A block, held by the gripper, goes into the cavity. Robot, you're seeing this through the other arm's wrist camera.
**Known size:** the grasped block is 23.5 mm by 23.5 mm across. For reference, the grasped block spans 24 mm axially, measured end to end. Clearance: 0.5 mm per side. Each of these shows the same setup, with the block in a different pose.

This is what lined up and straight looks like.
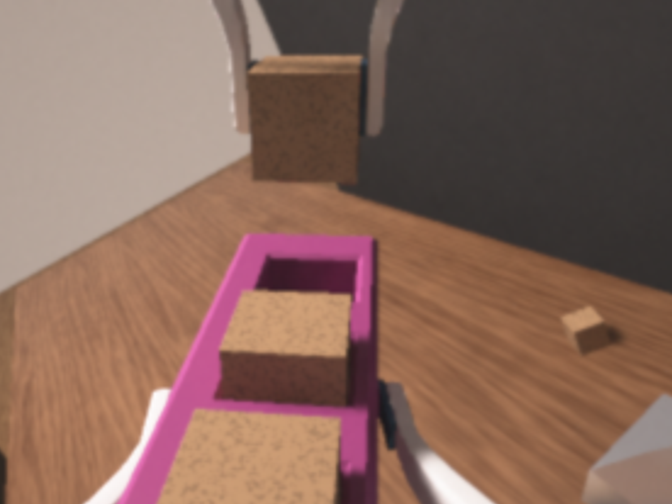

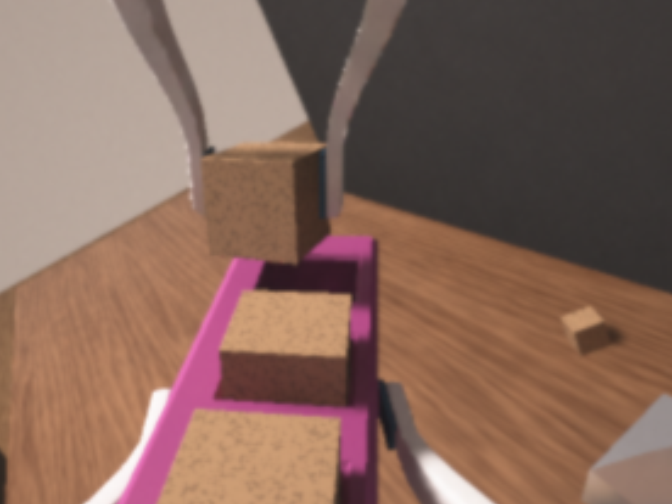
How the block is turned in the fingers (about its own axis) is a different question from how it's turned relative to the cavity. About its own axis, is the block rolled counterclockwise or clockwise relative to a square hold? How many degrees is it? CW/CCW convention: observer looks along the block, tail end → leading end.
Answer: clockwise, 15.8°

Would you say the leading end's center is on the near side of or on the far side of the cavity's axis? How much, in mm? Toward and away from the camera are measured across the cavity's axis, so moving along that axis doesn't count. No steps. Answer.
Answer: far side, 1 mm

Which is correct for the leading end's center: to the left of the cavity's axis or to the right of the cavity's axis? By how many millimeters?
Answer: left, 10 mm

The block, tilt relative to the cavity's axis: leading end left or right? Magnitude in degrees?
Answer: right, 1.3°

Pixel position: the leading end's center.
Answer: (272, 244)

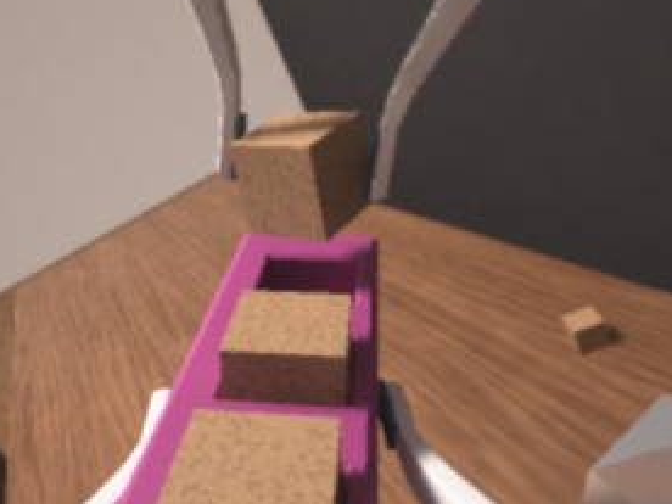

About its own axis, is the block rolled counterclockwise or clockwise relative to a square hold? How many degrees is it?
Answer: clockwise, 27.6°

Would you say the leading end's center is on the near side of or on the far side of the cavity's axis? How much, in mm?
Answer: far side, 6 mm

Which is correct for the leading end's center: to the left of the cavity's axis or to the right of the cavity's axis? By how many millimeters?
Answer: right, 1 mm

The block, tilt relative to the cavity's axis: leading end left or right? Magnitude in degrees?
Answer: right, 10.0°

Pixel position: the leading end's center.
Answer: (312, 217)

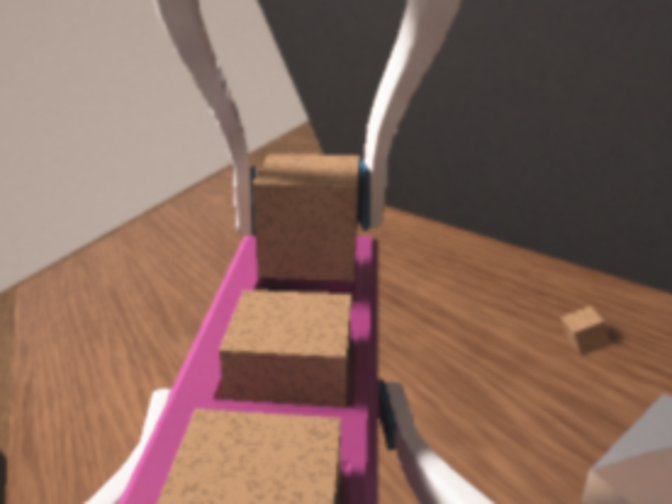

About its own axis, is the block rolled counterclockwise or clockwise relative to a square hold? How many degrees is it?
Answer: clockwise, 12.7°

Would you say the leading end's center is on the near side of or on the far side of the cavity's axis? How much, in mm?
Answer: 0 mm

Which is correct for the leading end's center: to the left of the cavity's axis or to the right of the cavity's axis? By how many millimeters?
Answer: 0 mm

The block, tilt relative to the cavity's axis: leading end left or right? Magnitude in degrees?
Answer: left, 0.2°

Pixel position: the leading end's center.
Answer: (309, 258)

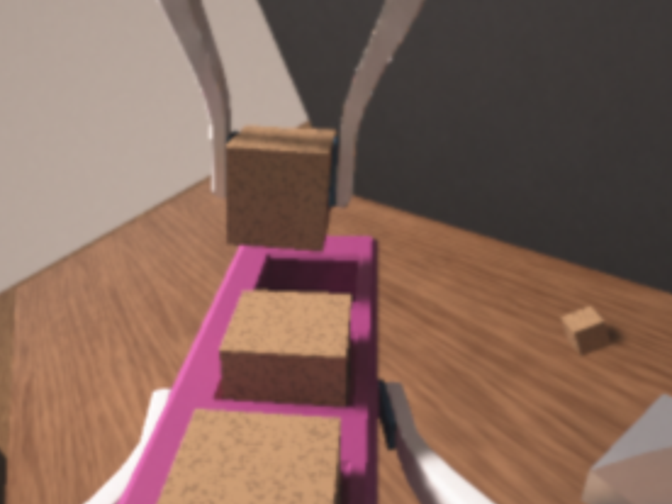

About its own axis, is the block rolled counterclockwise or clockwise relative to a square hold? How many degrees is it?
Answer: 0.0°

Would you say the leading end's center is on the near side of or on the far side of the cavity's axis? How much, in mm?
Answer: far side, 2 mm

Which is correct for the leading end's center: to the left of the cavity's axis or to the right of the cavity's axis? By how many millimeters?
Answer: left, 7 mm

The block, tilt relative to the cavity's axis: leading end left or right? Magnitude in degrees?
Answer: left, 3.4°

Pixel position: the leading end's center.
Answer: (281, 231)

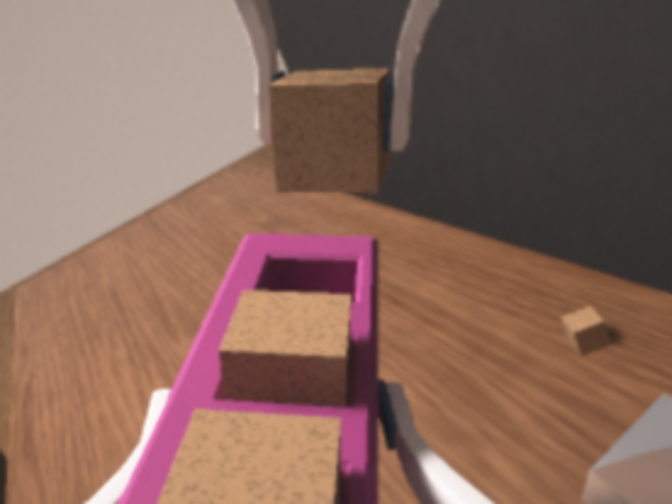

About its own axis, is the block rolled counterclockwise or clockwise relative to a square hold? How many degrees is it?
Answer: clockwise, 0.1°

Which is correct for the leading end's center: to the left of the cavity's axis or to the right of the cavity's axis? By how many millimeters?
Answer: right, 6 mm

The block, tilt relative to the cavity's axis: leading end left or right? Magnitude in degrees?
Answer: right, 2.3°

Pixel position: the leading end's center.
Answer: (335, 178)
